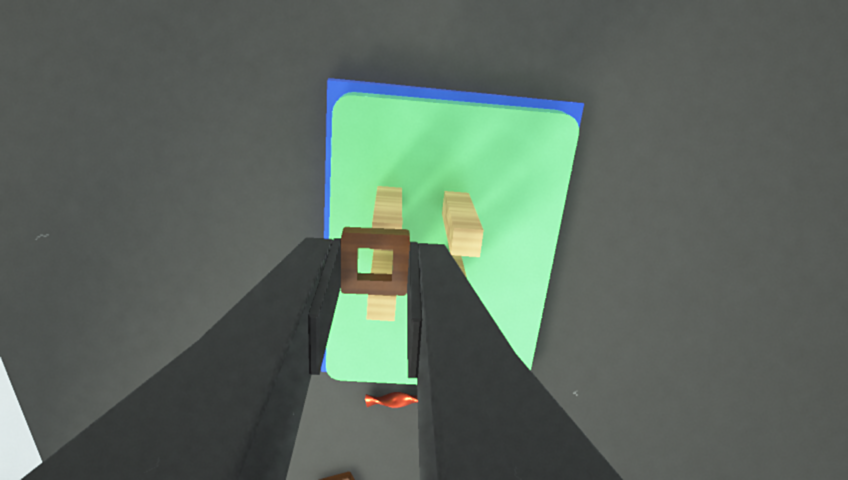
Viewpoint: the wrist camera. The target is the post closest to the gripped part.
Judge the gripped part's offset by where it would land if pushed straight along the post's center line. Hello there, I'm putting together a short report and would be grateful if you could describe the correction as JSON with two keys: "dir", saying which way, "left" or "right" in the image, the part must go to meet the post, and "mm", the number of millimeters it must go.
{"dir": "right", "mm": 2.2}

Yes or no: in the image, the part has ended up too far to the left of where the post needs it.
Yes

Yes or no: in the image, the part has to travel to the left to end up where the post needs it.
No

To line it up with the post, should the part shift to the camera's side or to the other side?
the camera's side
